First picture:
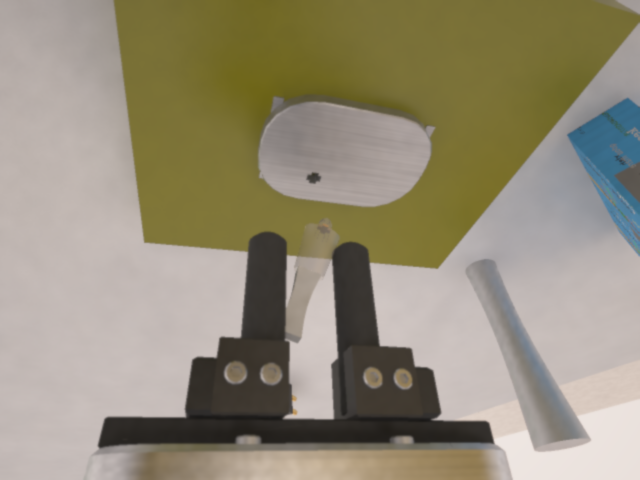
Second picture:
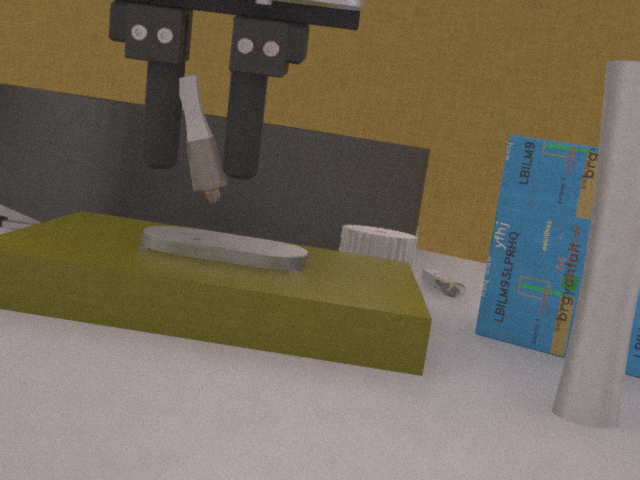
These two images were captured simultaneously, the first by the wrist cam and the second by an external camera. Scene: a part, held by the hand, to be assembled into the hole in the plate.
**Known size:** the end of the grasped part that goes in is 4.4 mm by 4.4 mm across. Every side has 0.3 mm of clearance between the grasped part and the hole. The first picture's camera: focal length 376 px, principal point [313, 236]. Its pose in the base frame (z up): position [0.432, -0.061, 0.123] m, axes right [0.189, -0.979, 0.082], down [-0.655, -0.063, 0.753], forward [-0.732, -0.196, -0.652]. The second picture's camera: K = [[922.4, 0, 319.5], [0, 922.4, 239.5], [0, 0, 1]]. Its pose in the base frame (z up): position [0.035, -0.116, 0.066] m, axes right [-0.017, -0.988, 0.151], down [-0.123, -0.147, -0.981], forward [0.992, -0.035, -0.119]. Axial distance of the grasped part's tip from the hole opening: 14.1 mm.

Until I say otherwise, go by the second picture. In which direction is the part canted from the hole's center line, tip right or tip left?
right

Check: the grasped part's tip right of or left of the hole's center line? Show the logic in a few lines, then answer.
Tip at [214, 201], hole at [197, 239]
Gap along the axis ≈ 14.1 mm
Pushed straight in, it lands at [208, 243]
Its miss has a component of 11.7 px right
Scale that way ≈ 2.97 px/mm
Offset = 11.7 / 2.97 = 3.9 mm
So: right

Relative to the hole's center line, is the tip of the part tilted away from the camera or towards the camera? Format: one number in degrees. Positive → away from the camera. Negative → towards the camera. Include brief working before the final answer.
If it were straight, the part would be seen about 85° from end-on
It's seen about 78° from end-on
Its rear end leans 85 - 78 = 7° towards the camera, so its tip points away from the camera
So: 7

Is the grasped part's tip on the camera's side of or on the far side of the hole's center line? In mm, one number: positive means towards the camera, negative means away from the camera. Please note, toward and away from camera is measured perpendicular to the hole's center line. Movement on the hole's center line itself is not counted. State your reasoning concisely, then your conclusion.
The second picture: tip at [214, 201], hole at [197, 239]
The first picture: tip at [326, 220], hole at [313, 178]
Let g be the gap along the axis, d the offset away from the second picture's camera, and s the offset to the right in the second picture
s ≈ 3.9 mm
In the second picture it looks 13.1 mm out along the axis: 0.99 g + 0.14 d = 13.1
In the first picture it looks 14.6 mm out along the axis: 0.65 g - 0.75 d + 0.15 s = 14.6
Solving: g = 14.1 mm, d = -6.4 mm
So: 6.4
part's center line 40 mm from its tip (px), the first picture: [289, 328]
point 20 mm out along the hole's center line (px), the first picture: [319, 219]
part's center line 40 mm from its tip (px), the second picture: [187, 83]
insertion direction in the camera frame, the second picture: [-0.15, 0.98, 0.12]
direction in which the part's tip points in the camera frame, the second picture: [0.19, 0.95, 0.27]
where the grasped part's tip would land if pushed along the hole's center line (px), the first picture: [322, 192]
